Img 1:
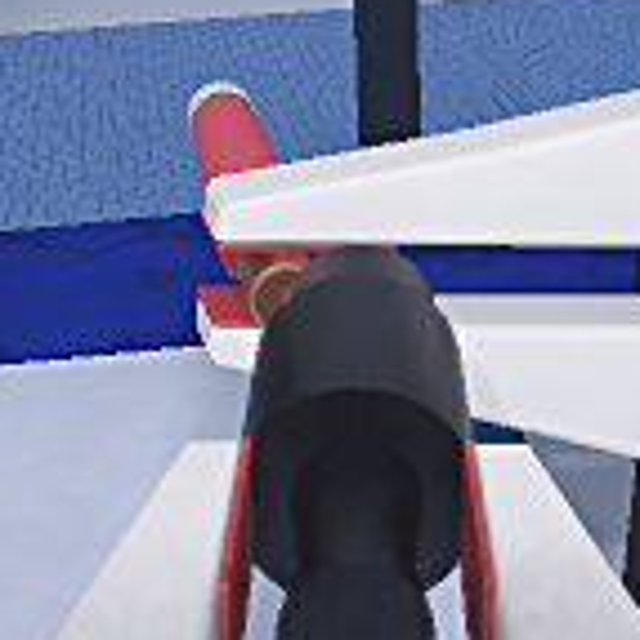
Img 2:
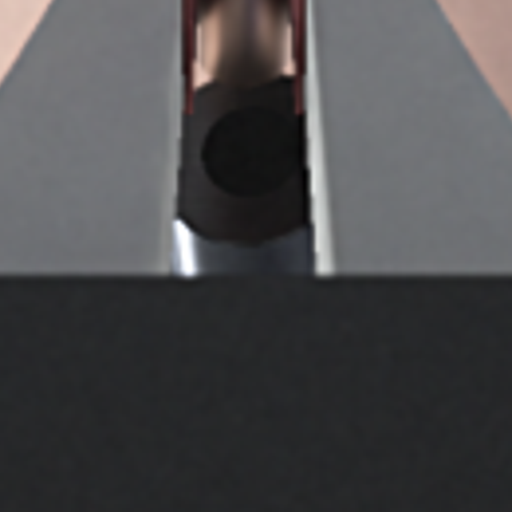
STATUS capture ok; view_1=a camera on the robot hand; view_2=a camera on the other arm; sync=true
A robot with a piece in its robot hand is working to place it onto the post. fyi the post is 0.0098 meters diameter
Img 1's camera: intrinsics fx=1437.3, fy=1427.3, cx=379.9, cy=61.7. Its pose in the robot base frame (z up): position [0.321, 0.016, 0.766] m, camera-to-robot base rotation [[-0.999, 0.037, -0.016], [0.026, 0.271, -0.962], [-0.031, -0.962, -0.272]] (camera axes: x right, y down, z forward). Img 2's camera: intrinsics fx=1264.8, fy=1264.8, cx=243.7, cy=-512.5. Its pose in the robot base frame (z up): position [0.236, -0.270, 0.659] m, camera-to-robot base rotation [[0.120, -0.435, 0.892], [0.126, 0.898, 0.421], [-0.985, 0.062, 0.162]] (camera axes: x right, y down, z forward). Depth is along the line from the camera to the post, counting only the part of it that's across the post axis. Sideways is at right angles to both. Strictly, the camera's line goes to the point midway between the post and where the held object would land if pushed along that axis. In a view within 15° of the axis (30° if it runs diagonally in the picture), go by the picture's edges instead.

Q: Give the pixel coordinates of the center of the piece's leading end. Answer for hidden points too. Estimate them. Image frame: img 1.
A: (358, 315)

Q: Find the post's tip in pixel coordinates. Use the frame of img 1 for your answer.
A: (286, 300)

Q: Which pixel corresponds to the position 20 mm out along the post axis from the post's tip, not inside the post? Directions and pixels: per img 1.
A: (305, 354)

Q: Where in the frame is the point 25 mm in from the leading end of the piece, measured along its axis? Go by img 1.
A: (358, 404)

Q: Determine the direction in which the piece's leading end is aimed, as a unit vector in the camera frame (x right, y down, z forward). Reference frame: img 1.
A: [-0.01, -0.23, 0.97]

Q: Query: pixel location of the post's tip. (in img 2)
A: (243, 59)

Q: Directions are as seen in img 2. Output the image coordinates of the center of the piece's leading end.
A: (250, 150)

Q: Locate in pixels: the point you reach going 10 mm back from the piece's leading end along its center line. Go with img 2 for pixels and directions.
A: (259, 213)

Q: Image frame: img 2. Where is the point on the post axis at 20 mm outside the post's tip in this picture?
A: (243, 204)

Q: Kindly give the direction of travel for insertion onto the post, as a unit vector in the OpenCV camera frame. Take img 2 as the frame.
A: [0.00, -0.96, -0.29]

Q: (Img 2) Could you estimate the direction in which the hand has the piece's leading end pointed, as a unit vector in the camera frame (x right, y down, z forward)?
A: [-0.09, -0.89, -0.44]

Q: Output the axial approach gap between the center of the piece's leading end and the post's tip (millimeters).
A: 3.3 mm

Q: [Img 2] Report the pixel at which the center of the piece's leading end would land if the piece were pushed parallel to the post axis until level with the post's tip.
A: (251, 124)

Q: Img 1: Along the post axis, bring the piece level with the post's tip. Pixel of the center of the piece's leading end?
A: (354, 307)

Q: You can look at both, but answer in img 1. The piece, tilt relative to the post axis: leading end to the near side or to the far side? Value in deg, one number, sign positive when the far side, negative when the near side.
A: -1

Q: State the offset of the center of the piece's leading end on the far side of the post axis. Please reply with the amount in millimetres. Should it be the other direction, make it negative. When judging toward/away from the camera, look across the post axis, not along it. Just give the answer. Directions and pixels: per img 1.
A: 4.7

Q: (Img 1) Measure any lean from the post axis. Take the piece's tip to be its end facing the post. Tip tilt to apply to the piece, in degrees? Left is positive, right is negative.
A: +10°

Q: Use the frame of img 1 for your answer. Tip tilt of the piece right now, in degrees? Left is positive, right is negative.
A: -10°

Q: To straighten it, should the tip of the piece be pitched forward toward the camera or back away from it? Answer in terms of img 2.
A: The tip should be pitched back away from the camera.
